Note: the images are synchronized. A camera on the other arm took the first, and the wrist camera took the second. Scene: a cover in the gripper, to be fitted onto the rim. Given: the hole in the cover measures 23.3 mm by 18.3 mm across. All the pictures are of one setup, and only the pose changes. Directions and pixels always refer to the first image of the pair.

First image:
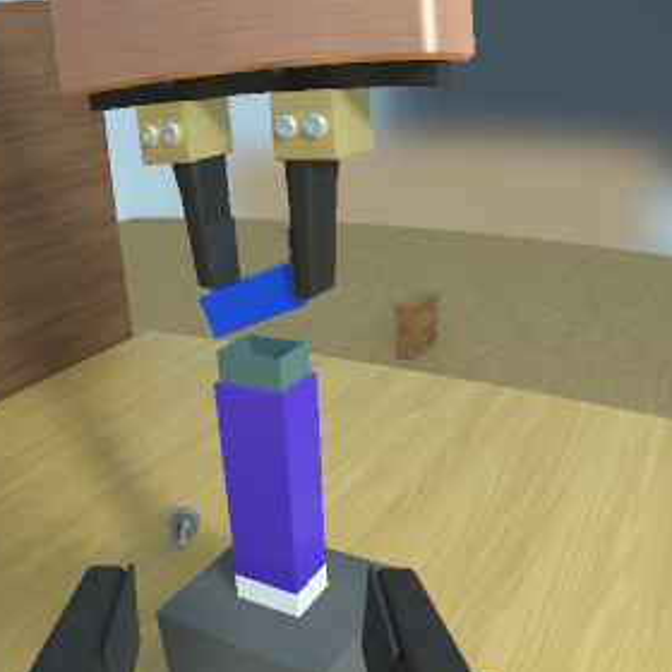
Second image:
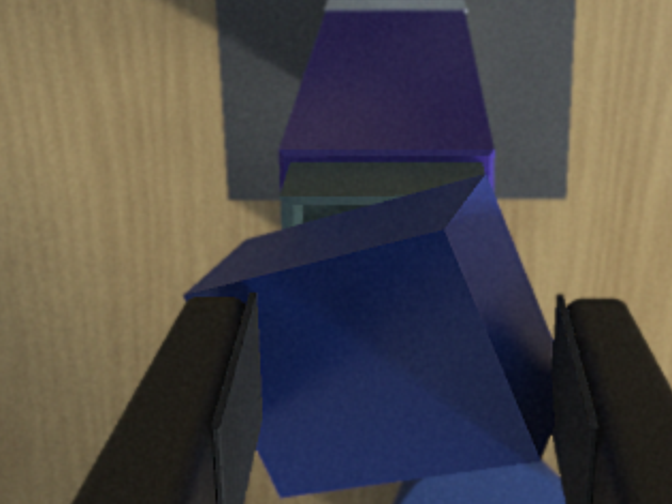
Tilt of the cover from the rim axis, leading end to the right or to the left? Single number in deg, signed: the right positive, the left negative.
18
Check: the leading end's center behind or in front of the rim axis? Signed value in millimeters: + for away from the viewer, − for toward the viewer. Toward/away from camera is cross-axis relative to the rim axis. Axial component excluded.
-1
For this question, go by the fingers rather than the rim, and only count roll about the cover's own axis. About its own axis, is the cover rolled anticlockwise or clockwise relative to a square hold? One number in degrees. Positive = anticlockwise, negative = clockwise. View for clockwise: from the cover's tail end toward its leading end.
24
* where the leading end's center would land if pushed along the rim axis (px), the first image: (269, 346)
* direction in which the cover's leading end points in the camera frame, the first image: [0.37, 0.88, 0.28]

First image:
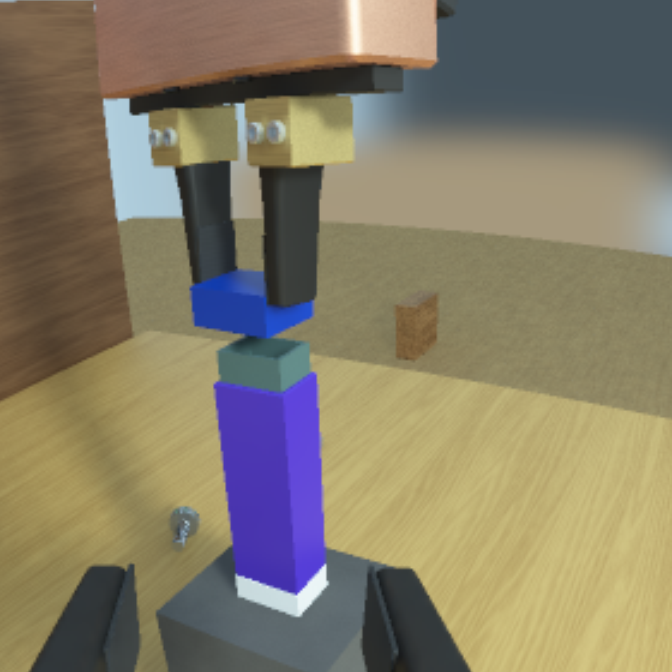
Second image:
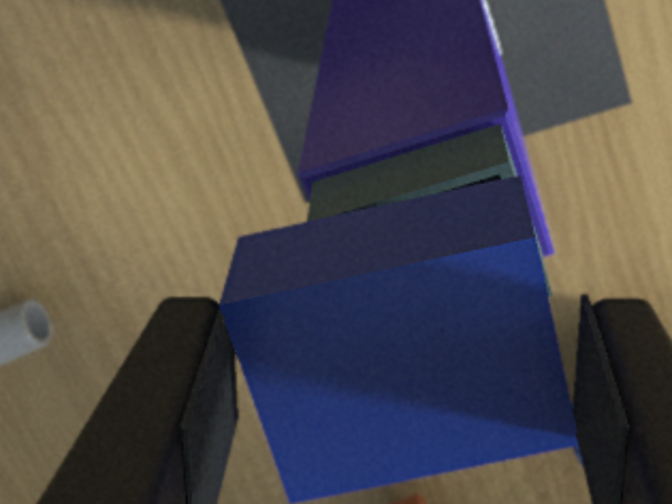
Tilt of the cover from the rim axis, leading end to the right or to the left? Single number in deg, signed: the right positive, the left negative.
0
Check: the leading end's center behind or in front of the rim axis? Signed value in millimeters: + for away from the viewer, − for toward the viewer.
2
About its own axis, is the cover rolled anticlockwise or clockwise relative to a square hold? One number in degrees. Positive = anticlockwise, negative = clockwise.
14
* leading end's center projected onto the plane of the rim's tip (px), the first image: (255, 344)
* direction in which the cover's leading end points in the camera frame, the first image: [0.07, 0.89, 0.46]

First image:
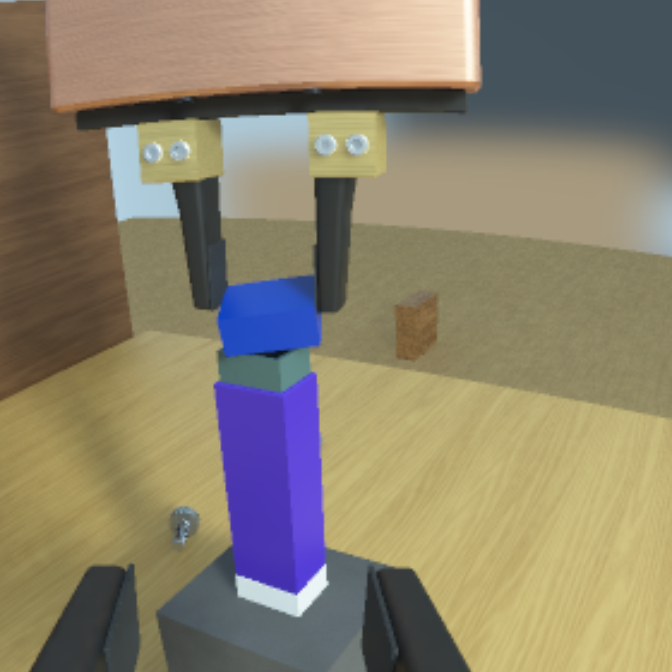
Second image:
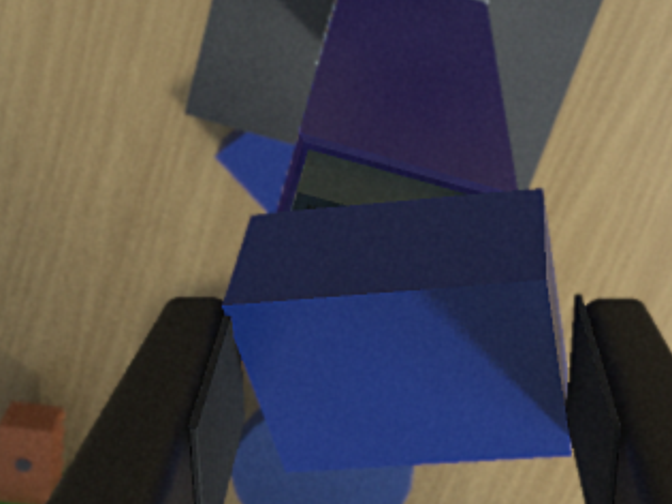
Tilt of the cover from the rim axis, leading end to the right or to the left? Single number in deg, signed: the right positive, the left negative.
7
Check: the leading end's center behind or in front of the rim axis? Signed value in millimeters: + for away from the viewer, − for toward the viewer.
1
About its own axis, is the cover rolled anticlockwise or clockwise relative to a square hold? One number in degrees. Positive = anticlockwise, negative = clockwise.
11
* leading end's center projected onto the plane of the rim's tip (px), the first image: (276, 343)
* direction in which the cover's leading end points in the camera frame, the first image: [0.18, 0.78, 0.60]

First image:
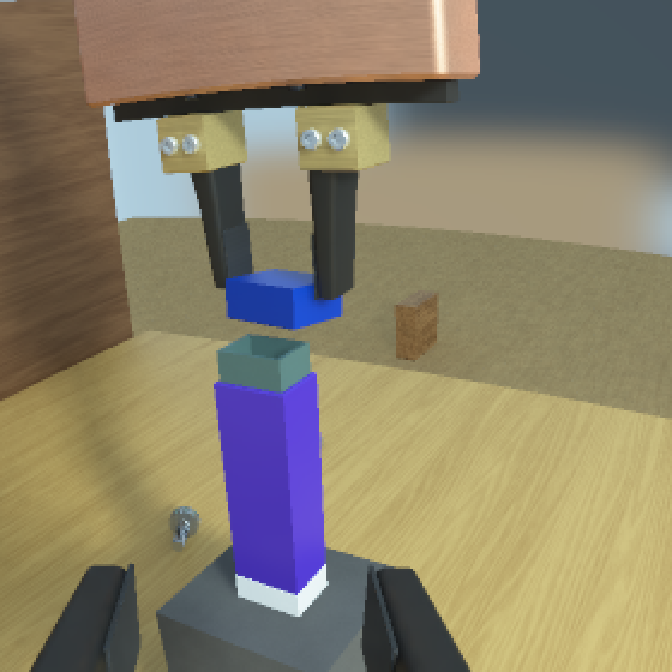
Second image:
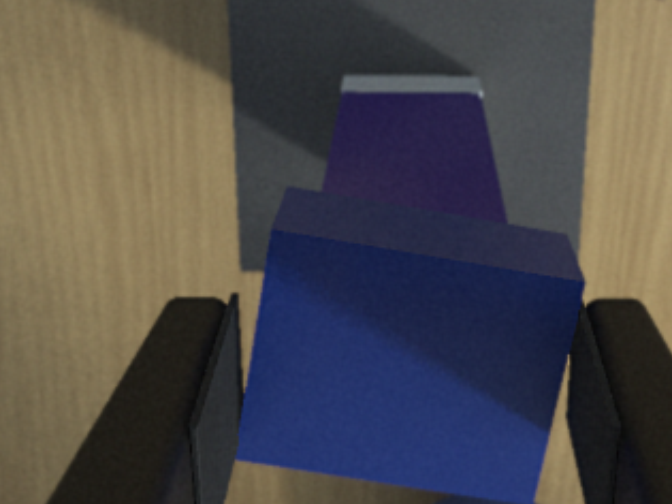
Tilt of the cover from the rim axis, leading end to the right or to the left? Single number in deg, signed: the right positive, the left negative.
-2
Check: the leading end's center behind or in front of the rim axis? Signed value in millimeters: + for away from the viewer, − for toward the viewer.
11
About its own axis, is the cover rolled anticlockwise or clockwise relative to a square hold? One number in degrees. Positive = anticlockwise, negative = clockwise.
-10
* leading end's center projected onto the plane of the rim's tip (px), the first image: (285, 332)
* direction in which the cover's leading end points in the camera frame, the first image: [0.03, 0.92, 0.40]

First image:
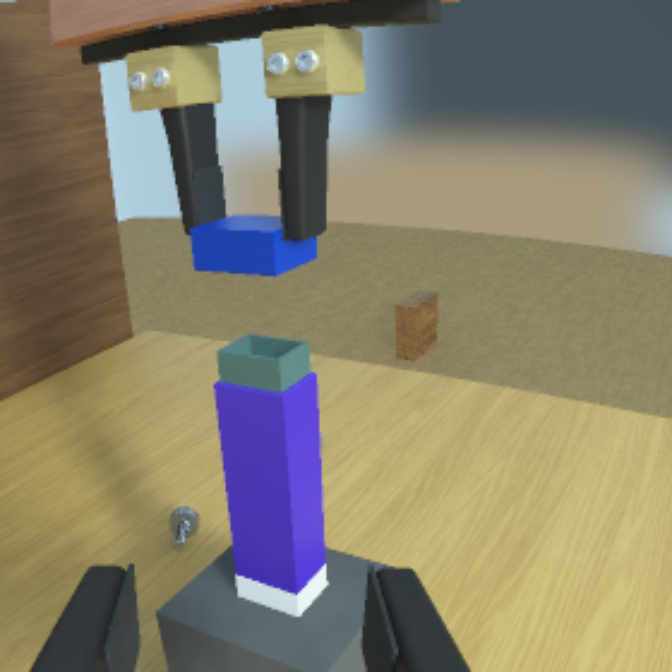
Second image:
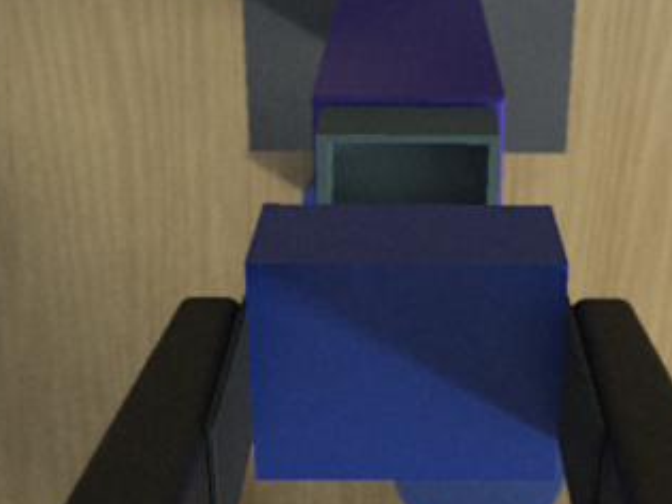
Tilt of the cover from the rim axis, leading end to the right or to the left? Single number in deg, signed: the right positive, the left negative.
0
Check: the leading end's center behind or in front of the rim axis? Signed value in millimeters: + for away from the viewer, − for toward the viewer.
0
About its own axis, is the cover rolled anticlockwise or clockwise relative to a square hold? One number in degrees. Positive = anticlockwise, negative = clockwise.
0
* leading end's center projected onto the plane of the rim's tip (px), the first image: (262, 346)
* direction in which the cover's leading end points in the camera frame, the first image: [0.07, 0.89, 0.46]
